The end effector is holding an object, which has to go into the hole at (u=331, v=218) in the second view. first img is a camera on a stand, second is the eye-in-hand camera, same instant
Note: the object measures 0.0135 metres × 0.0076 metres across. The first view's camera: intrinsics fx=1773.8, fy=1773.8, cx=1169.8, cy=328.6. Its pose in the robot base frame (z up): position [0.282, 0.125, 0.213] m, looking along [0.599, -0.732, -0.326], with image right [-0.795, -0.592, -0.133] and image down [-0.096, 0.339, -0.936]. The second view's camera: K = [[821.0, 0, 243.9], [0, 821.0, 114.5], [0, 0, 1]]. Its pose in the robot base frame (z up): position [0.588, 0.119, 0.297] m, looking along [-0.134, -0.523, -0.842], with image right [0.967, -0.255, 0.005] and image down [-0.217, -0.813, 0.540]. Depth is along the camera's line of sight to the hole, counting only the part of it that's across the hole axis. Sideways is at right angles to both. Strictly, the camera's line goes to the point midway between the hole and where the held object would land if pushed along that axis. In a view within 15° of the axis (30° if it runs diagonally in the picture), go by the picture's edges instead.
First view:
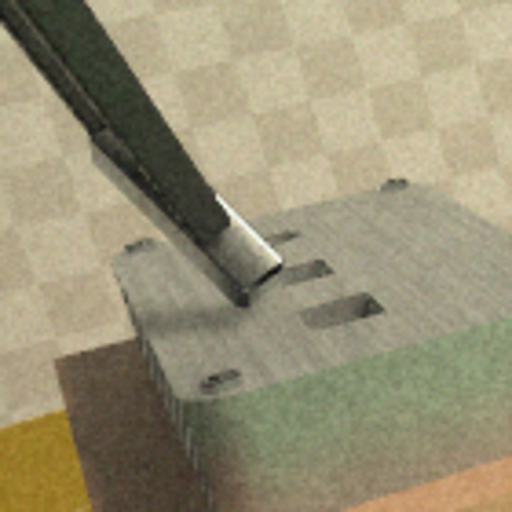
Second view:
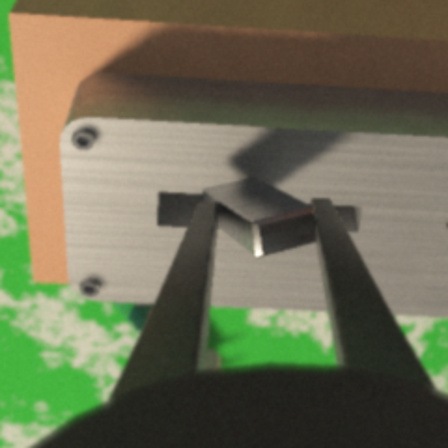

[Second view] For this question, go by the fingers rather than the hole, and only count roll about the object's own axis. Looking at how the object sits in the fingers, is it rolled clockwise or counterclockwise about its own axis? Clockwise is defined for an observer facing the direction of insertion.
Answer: counterclockwise

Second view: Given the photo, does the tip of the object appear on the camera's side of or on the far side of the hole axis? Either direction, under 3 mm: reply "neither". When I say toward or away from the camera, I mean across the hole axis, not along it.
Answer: camera's side

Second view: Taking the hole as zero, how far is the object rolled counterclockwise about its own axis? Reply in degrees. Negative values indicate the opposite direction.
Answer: 7

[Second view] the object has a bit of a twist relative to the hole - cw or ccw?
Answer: ccw

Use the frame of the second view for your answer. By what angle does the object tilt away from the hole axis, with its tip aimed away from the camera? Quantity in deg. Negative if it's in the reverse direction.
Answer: 23

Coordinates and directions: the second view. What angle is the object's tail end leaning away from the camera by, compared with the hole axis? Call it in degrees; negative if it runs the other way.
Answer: -23

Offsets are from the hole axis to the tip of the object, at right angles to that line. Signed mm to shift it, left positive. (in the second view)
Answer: -23.4 mm
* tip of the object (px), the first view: (265, 288)
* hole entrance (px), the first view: (302, 272)
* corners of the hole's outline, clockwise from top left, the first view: (269, 271), (321, 258), (336, 273), (283, 287)
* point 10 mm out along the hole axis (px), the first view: (285, 215)
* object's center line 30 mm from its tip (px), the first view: (115, 139)
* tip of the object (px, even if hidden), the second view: (230, 197)
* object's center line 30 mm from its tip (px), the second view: (284, 231)
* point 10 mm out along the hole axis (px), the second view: (335, 246)
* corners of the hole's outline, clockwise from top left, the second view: (303, 203), (363, 206), (358, 232), (300, 229)
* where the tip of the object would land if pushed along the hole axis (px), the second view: (230, 185)
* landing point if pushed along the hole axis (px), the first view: (273, 315)

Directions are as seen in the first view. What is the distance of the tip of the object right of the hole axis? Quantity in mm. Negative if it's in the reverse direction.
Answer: -5.9
